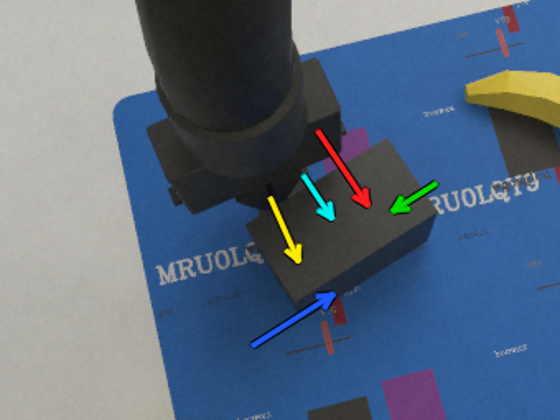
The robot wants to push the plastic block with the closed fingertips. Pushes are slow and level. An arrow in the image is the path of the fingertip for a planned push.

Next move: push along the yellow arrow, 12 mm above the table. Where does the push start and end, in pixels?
From (270, 198) to (298, 260)

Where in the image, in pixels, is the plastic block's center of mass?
(342, 233)

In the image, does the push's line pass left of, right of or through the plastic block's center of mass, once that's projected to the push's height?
Left of it

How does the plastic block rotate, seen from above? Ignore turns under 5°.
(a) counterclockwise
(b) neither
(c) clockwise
a
